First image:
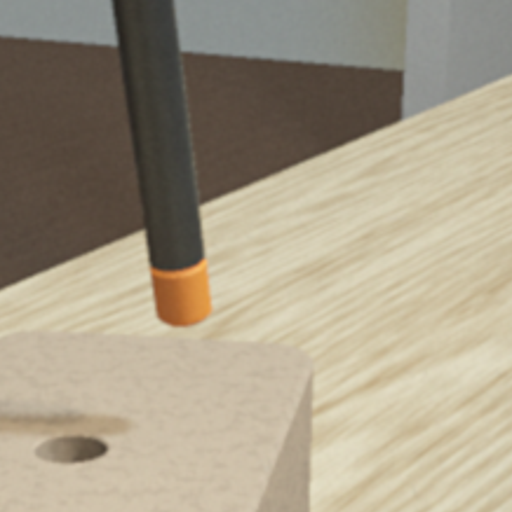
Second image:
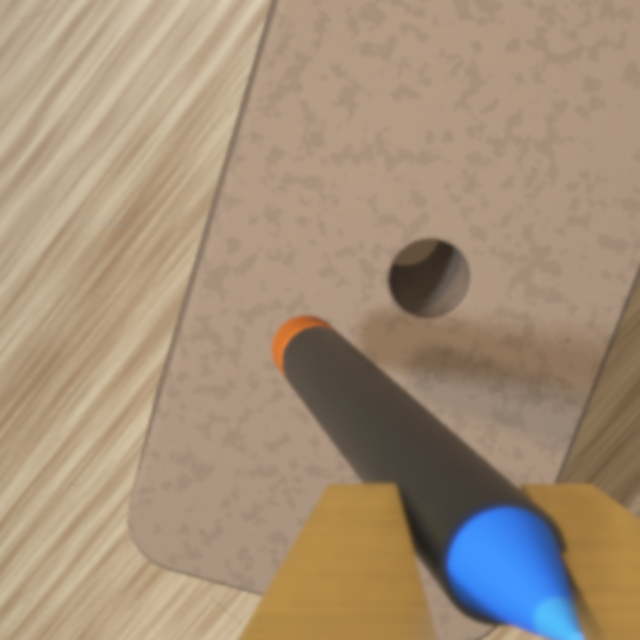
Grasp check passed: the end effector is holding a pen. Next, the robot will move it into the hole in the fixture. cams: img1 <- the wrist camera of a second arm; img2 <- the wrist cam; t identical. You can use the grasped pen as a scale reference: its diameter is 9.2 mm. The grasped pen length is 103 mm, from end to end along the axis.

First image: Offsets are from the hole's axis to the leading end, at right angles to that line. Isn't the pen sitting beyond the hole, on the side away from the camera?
Yes
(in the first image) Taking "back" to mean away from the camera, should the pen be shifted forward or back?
forward
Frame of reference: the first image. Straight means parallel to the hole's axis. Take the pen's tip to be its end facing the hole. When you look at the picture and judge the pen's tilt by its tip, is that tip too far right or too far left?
The tip is too far right.
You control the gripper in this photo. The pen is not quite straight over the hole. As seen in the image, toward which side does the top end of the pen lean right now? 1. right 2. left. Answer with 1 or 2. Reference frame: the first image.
2
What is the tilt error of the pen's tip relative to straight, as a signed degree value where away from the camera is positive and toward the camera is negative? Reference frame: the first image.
+7°
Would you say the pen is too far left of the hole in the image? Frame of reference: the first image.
No
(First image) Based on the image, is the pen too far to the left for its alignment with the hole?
No
